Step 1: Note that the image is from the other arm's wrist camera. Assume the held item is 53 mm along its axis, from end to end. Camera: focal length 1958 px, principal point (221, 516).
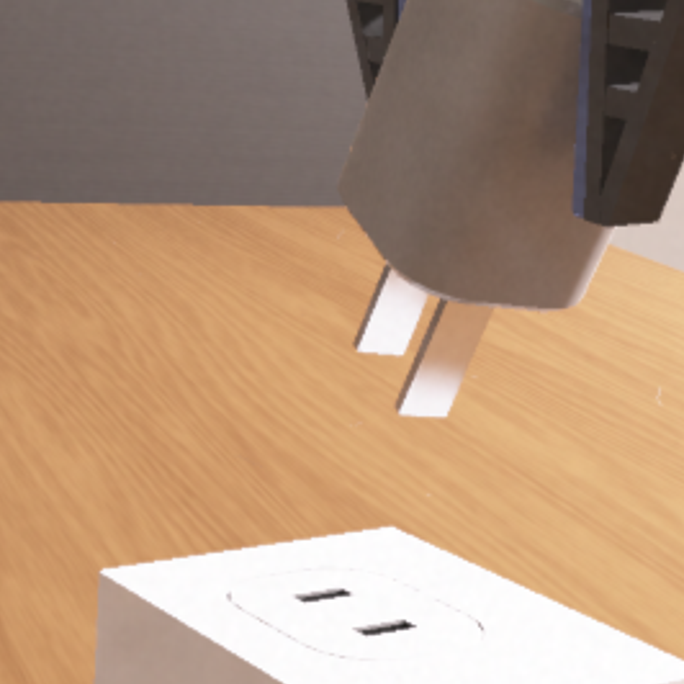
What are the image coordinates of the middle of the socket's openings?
(353, 611)
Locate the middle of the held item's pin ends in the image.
(397, 382)
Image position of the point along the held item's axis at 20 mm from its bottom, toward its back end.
(459, 236)
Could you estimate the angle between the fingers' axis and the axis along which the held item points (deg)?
23
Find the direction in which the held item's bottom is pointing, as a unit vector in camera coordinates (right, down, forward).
[-0.30, 0.78, 0.55]
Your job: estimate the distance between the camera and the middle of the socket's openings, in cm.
24.1 cm
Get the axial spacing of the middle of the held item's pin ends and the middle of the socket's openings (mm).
29.4
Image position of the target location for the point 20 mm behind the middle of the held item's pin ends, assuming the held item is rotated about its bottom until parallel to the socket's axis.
(412, 212)
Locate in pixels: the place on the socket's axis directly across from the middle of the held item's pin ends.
(372, 378)
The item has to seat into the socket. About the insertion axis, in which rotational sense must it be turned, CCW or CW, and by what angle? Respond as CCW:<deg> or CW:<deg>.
CCW:10
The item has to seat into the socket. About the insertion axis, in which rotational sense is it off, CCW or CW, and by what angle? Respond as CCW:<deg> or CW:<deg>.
CW:10
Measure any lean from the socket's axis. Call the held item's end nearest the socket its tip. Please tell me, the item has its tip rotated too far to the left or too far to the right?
Too far to the left.
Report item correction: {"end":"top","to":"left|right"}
{"end":"top","to":"left"}
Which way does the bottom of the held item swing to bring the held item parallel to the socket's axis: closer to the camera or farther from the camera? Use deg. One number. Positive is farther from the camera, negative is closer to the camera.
-16
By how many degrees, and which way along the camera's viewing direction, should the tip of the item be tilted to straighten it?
16° toward the camera
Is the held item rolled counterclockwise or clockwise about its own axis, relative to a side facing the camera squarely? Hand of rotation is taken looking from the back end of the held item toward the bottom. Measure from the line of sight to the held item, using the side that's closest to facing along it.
counterclockwise
